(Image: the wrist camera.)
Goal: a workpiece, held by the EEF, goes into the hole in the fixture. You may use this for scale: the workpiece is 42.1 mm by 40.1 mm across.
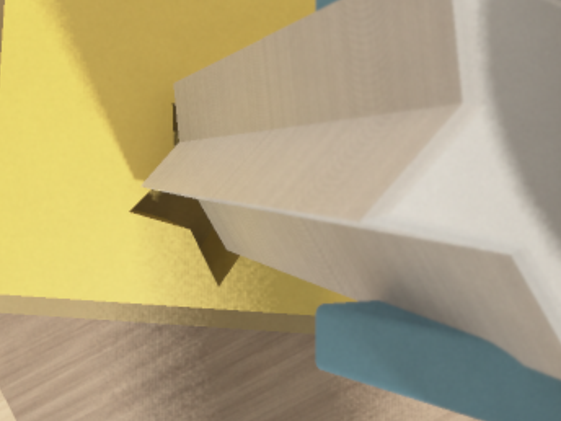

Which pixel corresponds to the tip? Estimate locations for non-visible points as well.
(225, 158)

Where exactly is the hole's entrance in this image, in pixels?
(225, 187)

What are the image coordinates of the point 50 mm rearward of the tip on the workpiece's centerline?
(287, 155)

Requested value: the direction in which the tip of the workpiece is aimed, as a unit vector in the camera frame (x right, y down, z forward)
[-0.05, 0.00, 1.00]

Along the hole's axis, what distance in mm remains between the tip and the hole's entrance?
Hard to tell when looking along the axis: probably 0 to 14 mm. A look from the side would help.

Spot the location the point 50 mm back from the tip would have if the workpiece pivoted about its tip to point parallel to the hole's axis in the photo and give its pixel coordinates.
(277, 155)

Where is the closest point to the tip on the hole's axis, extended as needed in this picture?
(227, 187)

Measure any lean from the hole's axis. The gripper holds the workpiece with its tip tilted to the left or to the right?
The tip is tilted to the left.

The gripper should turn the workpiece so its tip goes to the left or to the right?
So the tip goes to the right.

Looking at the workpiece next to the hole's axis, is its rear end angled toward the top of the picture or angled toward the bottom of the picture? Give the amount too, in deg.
0°

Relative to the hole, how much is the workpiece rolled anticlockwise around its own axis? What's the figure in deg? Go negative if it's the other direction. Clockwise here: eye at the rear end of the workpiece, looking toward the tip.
4

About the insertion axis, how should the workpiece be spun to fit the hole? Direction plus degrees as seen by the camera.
CW 4°

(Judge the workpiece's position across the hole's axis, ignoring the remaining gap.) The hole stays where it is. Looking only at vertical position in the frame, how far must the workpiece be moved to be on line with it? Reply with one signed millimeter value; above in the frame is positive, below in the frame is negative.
-7 mm
